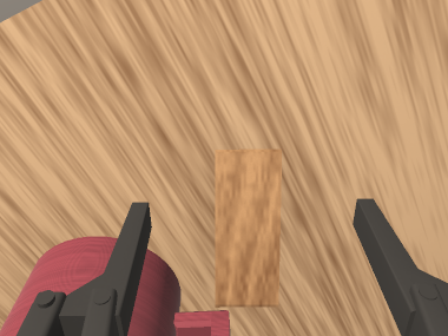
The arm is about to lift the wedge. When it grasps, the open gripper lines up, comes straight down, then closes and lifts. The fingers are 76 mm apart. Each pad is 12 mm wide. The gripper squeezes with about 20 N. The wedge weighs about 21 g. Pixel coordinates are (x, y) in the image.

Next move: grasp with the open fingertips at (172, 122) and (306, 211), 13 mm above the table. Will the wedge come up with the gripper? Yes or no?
No
